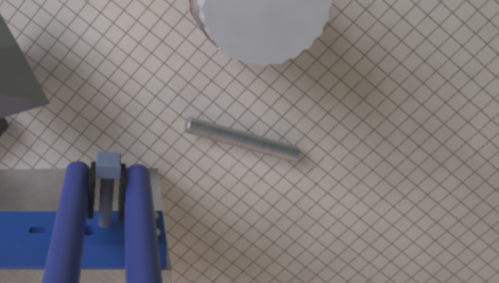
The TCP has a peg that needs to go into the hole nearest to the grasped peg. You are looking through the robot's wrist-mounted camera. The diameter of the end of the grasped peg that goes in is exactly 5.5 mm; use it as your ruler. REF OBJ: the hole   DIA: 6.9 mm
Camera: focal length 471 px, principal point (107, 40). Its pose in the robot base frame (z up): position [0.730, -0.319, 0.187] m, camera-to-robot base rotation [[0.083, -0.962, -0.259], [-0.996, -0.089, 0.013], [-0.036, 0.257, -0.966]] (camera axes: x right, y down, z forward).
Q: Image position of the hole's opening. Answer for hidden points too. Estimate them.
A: (89, 230)
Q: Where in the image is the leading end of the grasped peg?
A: (104, 223)
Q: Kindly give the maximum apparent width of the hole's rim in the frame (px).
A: 17
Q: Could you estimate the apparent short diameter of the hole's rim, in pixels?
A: 11
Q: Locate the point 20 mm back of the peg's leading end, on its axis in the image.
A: (107, 181)
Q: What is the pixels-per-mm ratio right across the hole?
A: 2.4
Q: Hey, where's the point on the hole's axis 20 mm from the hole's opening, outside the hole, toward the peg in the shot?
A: (87, 187)
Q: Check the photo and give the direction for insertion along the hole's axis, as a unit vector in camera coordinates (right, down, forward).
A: [0.03, 0.97, 0.26]
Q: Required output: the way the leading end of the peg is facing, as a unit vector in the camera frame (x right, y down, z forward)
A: [-0.05, 0.95, 0.32]
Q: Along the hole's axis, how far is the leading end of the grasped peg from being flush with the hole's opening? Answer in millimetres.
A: 3.1 mm
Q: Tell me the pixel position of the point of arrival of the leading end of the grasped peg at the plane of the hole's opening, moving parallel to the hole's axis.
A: (104, 229)
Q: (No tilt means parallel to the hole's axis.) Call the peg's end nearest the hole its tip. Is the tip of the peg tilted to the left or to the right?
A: The tip is tilted to the left.
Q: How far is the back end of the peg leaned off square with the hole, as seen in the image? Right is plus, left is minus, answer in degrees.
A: 4.5°
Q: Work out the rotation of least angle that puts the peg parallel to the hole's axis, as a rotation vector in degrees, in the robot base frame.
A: [0, 3, 5]
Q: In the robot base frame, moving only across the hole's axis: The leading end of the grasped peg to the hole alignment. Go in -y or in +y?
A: +y
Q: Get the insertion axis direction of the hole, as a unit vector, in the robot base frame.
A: [-0.99, -0.11, 0.00]
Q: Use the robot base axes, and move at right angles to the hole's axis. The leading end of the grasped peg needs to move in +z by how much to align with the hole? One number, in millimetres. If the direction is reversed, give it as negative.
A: 0.2
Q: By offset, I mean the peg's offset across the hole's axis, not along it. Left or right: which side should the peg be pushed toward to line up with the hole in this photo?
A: left
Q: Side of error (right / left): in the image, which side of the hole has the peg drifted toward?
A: Right
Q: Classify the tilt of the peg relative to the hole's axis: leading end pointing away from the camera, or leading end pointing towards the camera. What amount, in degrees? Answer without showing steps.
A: 3.8° away
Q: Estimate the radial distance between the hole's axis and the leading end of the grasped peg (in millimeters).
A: 6.5
